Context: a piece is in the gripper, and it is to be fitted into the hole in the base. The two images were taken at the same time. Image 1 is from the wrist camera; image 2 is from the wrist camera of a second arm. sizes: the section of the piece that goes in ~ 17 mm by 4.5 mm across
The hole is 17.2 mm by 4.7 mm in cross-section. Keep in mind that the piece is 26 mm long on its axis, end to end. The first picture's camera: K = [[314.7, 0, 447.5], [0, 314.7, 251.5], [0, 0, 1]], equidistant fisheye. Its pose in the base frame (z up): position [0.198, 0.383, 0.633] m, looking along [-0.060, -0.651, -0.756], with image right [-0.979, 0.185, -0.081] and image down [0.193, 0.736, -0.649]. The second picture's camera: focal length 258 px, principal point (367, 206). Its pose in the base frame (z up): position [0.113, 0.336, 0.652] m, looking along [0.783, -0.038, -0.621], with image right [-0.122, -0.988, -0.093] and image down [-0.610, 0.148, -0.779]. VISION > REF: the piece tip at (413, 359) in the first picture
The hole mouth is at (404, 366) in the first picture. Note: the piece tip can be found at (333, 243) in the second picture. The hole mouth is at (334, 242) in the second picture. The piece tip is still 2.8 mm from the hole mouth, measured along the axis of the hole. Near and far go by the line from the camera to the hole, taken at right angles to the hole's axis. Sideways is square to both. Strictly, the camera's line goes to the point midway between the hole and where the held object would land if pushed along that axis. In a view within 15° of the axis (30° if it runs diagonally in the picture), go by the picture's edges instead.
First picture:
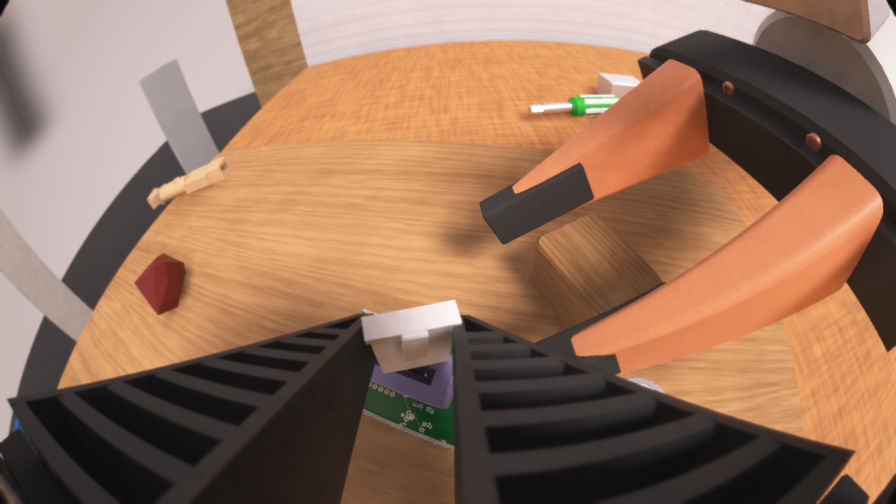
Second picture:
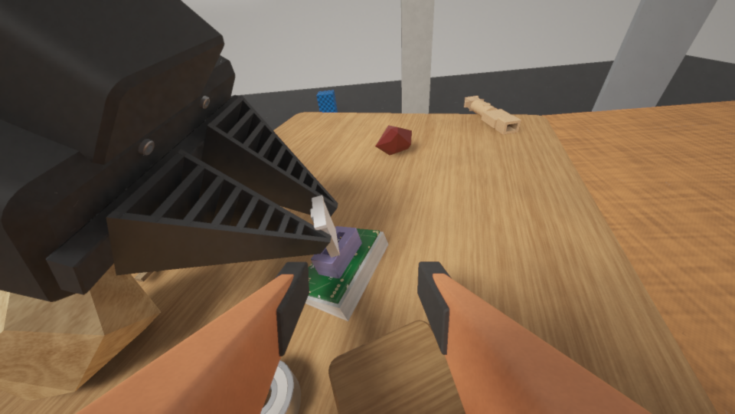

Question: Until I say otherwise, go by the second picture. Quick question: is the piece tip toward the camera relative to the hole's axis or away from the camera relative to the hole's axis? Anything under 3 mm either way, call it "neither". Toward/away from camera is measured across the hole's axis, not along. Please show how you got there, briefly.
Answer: The second picture: tip at (333, 243), hole at (334, 242)
The first picture: tip at (413, 359), hole at (404, 366)
Let g be the gap along the axis, d the offset away from the second picture's camera, and s the offset to the right in the second picture
s ≈ -0.3 mm
In the second picture it looks 0.0 mm out along the axis: 0.8 g + 0.6 d = 0.0
In the first picture it looks -2.9 mm across the axis (down is positive): 0.82 d - 0.57 s = -2.9
Solving: g = 2.8 mm, d = -3.7 mm
Answer: Toward
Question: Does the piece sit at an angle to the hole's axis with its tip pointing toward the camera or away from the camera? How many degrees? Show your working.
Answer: Tip at (333, 243)
20 mm back along its center line: (322, 218)
If it were straight, that would be at (319, 212)
The difference has a component of 5.5 px toward the camera
At about 1.07 px/mm, that's 5.5 / 1.07 = 5.1 mm
Its back end leans asin(5.1 / 20) = 15° that way, so its tip points away from the camera
Answer: Away, 15 degrees
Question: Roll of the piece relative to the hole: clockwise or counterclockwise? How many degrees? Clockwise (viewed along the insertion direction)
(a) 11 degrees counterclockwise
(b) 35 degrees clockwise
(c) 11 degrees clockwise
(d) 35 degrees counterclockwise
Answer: d
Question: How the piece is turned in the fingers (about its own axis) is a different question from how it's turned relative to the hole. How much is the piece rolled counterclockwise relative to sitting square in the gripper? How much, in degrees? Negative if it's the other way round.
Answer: 15
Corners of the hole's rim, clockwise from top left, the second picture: (338, 231), (345, 232), (329, 255), (322, 253)
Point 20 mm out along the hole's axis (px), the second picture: (320, 213)
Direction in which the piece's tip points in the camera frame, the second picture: [0.17, 0.67, 0.73]
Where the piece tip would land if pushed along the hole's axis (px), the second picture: (335, 246)
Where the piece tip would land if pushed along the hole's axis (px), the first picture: (416, 361)
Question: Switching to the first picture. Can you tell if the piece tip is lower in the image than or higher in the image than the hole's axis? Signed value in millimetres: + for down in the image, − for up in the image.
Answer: -1.5
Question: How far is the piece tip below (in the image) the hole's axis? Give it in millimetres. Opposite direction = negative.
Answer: -1.5
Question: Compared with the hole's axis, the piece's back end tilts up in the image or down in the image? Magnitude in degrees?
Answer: Up, 7 degrees
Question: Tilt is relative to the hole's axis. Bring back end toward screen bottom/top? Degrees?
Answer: Toward screen bottom, 7°
